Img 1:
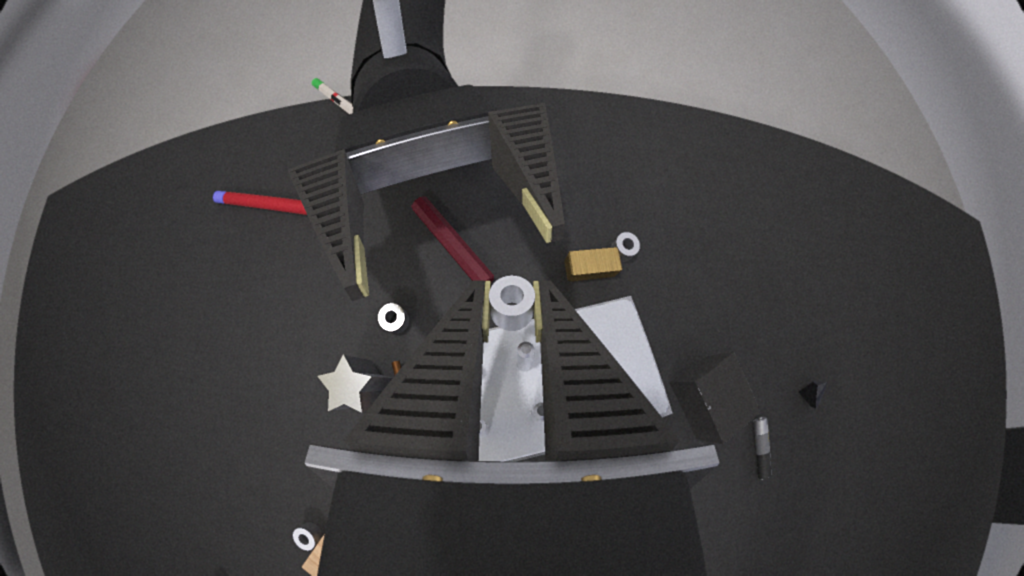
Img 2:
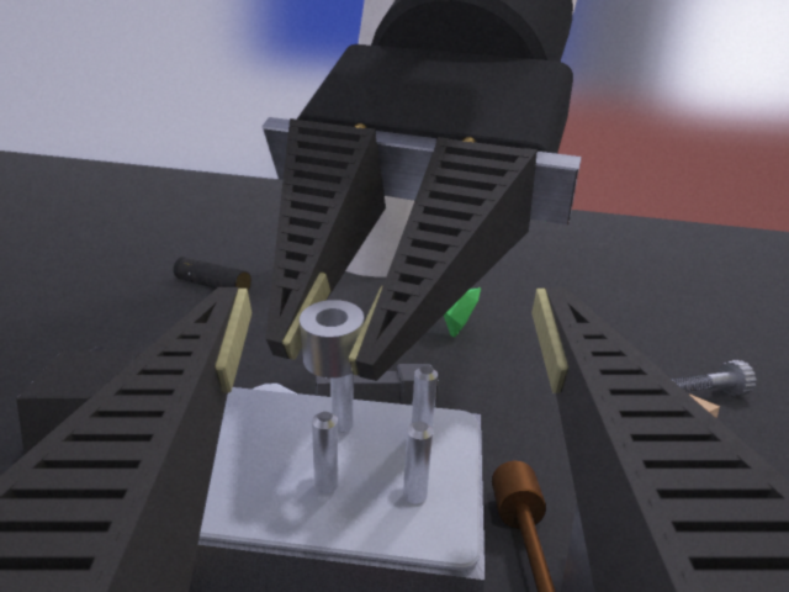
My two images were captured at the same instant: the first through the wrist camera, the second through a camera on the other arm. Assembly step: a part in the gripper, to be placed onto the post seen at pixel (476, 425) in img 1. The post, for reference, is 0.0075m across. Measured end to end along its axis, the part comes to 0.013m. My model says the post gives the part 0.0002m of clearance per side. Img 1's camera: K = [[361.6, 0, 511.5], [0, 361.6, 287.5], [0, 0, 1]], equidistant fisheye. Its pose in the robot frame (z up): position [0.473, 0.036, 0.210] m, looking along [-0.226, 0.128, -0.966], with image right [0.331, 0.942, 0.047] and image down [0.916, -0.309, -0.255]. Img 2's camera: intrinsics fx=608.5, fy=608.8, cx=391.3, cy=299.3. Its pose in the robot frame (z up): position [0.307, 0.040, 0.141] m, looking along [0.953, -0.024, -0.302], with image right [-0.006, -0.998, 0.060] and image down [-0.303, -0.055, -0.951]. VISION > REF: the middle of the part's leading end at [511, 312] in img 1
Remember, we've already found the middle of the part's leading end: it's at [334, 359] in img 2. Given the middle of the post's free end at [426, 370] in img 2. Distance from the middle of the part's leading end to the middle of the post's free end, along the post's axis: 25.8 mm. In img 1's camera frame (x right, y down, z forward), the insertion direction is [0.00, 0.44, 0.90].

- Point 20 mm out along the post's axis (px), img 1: [471, 421]
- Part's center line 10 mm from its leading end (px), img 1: [512, 299]
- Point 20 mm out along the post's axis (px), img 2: [430, 316]
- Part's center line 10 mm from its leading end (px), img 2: [332, 327]
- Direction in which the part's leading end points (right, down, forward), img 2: [-0.01, 0.84, 0.55]
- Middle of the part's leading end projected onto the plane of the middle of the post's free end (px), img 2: [334, 436]
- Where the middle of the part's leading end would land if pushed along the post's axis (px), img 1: [511, 334]

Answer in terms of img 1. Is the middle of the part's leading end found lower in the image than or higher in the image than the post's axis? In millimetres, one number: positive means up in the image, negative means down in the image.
39.7

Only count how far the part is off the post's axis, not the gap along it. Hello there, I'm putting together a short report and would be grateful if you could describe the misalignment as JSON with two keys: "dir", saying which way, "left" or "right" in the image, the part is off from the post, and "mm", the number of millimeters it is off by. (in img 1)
{"dir": "right", "mm": 14.3}

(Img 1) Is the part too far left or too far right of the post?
right

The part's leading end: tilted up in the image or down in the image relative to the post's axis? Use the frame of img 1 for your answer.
Down

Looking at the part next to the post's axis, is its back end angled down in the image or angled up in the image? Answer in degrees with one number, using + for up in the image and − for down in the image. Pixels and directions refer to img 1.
4
